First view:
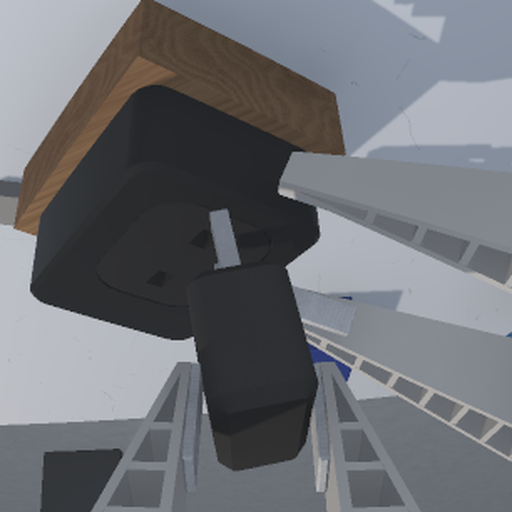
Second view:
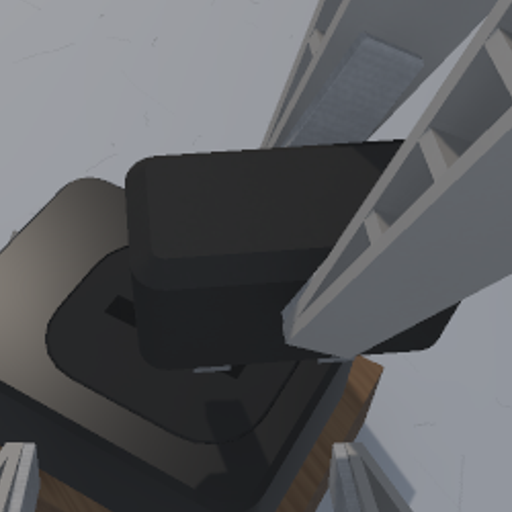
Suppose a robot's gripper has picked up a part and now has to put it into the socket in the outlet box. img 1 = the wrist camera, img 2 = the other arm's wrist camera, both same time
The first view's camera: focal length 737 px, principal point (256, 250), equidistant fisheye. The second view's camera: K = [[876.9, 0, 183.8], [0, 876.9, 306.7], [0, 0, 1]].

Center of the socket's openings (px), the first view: (181, 260)
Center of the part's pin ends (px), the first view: (220, 243)
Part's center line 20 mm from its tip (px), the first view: (237, 317)
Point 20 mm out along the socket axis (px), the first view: (180, 327)
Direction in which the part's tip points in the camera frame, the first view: [-0.21, -0.82, 0.52]
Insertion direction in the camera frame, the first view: [-0.05, -0.83, 0.56]
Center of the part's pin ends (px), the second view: (272, 357)
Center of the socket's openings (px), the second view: (175, 335)
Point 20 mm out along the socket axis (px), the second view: (176, 267)
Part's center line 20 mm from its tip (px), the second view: (284, 304)
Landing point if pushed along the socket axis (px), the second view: (269, 377)
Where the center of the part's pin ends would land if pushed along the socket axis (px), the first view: (219, 221)
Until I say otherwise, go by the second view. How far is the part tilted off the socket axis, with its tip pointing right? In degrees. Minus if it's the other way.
0.0
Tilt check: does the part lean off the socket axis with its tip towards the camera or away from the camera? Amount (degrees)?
9.6° away
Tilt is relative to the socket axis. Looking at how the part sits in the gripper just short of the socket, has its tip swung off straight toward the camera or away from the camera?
Its tip has swung 9.6° away from the camera.
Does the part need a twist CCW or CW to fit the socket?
It needs a 36.0° twist CW.
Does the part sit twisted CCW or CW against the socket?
It sits twisted 36.0° CCW.
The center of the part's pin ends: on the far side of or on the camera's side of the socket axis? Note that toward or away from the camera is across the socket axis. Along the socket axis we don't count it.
Camera's side
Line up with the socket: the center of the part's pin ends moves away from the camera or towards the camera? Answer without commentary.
Away
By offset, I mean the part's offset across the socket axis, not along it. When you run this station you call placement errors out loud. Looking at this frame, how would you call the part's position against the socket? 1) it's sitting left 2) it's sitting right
2
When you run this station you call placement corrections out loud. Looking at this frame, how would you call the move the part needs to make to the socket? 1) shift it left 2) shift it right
1
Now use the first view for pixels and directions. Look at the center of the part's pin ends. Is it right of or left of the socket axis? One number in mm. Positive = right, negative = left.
10
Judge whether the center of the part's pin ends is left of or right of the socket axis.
Right
